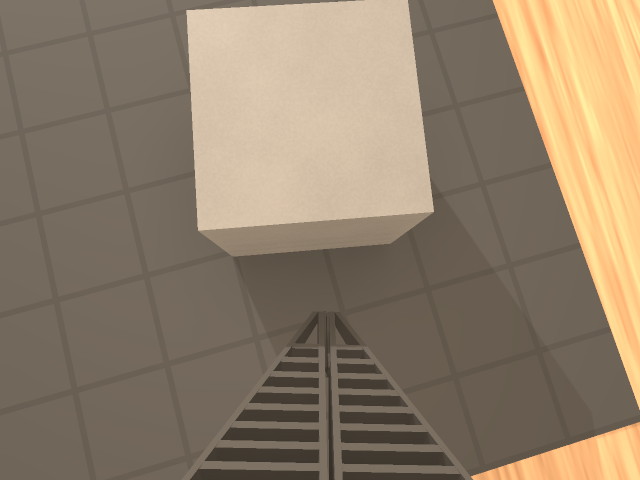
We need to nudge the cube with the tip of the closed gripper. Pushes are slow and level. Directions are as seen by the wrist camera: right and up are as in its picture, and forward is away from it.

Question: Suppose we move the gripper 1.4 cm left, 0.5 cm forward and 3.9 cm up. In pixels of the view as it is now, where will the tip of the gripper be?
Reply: [282, 194]

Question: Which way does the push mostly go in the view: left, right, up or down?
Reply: up

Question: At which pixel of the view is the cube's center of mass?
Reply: [306, 147]

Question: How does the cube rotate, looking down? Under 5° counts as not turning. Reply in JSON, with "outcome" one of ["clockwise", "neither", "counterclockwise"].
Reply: {"outcome": "clockwise"}
